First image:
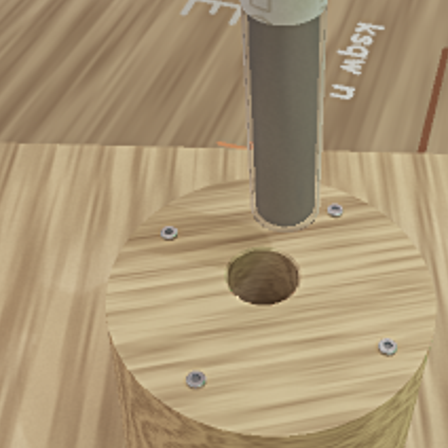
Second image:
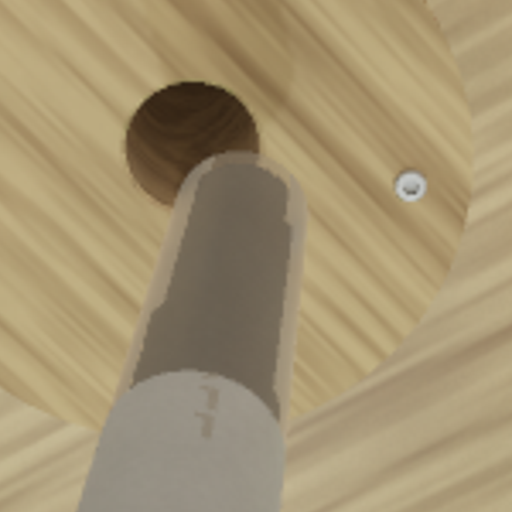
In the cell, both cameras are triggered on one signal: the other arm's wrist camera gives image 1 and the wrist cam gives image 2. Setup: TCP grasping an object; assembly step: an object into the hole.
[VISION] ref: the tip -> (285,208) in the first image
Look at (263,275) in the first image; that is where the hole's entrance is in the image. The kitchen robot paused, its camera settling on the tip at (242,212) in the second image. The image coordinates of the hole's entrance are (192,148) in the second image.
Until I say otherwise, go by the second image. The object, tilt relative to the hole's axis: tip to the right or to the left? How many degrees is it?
right, 5°
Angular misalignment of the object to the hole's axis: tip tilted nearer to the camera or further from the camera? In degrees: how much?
0°
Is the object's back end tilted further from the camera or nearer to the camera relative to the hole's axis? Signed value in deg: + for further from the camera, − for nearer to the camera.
0
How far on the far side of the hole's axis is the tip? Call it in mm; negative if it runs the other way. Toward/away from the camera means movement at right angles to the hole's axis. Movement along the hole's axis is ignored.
2
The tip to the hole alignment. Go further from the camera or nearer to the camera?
nearer
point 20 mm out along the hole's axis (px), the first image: (265,213)
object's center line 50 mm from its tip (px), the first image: (284,26)
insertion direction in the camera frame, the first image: [-0.05, 0.74, 0.67]
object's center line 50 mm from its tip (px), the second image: (199,419)
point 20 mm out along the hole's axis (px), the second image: (191,205)
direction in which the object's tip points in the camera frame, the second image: [0.09, -0.43, 0.90]
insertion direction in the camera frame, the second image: [0.00, -0.43, 0.90]
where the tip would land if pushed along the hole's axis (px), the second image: (239,161)
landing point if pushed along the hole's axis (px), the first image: (281,262)
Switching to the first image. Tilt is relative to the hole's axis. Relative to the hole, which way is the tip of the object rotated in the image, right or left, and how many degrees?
Right, 3 degrees
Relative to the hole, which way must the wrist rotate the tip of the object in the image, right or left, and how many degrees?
Left, 3 degrees
